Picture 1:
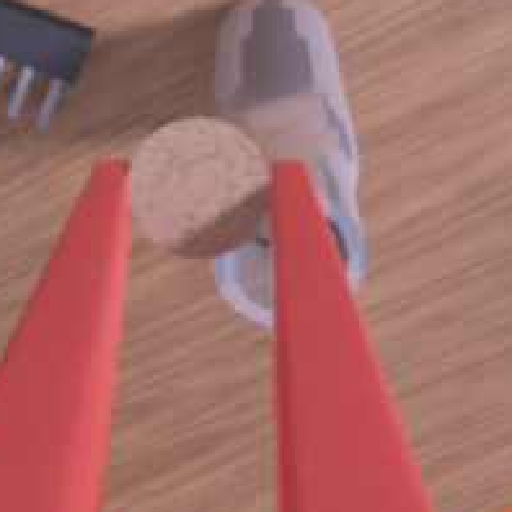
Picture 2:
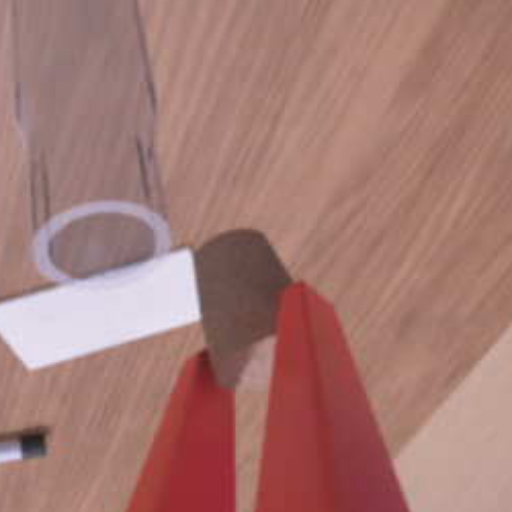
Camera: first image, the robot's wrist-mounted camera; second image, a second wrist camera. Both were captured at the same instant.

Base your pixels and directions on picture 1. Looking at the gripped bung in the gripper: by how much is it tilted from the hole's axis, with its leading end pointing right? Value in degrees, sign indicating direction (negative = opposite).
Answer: 1
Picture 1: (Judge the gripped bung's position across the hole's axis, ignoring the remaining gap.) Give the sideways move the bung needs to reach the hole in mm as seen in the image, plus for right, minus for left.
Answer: +13.2 mm
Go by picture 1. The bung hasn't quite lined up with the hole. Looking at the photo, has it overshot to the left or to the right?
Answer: It has overshot to the left.
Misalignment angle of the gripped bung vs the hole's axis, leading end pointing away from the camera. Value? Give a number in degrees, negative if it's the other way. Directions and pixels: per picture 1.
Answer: 9
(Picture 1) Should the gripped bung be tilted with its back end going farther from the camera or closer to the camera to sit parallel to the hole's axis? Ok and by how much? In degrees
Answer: farther, 9°
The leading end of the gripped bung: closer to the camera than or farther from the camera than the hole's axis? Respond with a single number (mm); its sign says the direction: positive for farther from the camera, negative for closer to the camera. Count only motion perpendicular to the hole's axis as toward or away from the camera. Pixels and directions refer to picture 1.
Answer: -19.9
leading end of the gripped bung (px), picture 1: [207, 147]
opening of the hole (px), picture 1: [288, 258]
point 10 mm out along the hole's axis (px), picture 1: [290, 289]
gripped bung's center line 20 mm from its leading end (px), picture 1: [200, 180]
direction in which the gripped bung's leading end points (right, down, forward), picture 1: [0.00, -0.10, 0.99]
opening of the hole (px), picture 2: [103, 248]
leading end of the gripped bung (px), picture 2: [230, 252]
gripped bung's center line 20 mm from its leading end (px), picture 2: [262, 342]
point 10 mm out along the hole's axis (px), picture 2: [108, 291]
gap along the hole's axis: 1.3 mm
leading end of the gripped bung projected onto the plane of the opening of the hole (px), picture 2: [229, 247]
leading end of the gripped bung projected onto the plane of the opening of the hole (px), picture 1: [207, 144]
